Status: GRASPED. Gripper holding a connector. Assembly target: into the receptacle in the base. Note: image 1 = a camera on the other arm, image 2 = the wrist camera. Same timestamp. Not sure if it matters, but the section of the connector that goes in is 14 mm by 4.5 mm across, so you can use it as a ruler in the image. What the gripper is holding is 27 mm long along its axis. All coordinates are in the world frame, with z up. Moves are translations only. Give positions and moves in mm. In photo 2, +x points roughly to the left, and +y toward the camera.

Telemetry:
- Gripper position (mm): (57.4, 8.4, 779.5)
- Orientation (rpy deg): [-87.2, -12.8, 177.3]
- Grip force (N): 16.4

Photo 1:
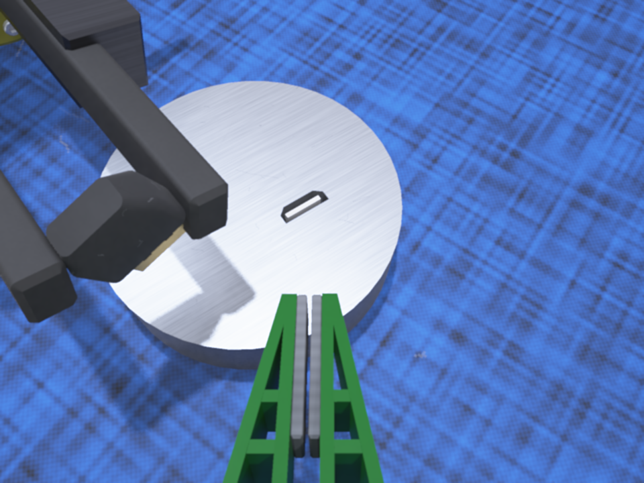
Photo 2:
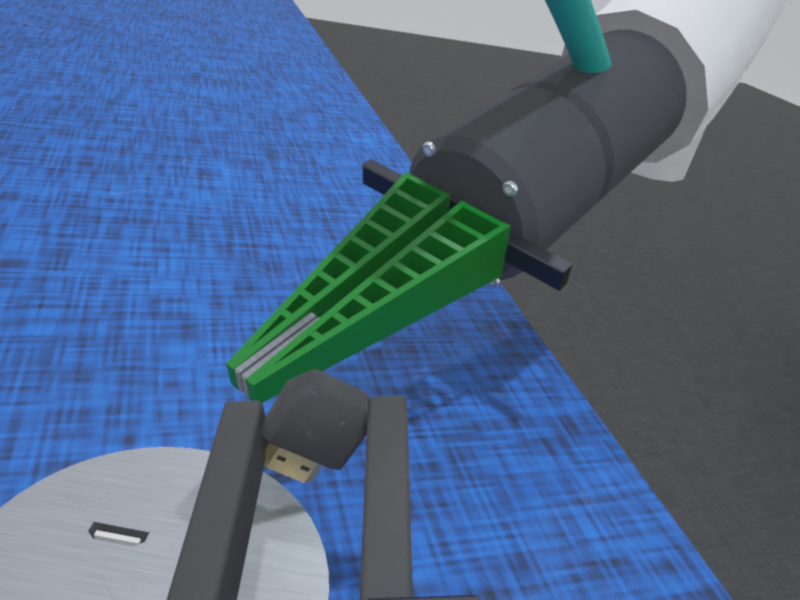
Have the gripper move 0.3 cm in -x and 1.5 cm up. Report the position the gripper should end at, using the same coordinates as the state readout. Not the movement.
(54.4, 8.4, 794.5)
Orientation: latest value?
[-87.2, -12.8, 177.3]
